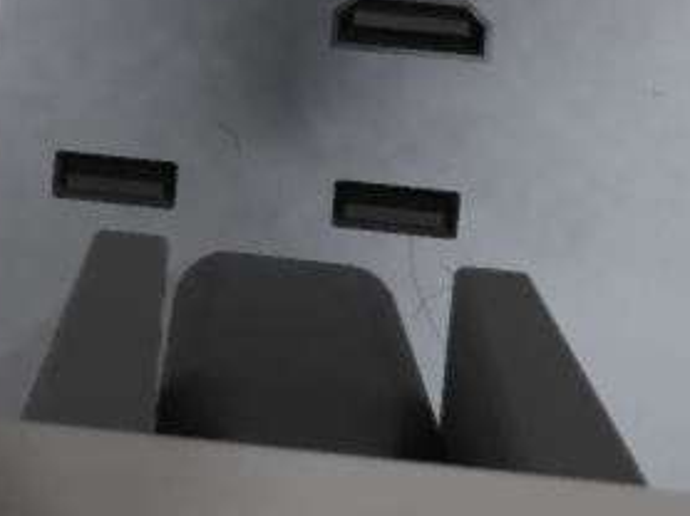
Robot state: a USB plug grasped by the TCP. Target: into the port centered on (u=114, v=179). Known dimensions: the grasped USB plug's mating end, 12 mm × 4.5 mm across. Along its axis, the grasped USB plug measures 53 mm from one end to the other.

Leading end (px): (282, 283)
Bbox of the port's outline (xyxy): [51, 149, 178, 210]
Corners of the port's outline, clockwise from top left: (54, 149), (178, 162), (174, 210), (51, 197)
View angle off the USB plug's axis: 12.5°
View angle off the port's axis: 20.0°
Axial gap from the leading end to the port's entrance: 22 mm
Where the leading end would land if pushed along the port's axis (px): (282, 194)
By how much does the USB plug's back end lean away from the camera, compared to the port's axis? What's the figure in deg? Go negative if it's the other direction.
-9.8
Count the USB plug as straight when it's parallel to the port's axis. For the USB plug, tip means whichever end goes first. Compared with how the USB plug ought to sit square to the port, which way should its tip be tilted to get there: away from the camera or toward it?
Toward it
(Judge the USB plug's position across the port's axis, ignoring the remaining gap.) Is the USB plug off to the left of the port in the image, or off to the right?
It's off to the right.
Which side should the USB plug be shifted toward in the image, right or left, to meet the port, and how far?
Left, 17 mm
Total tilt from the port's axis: 9.8°
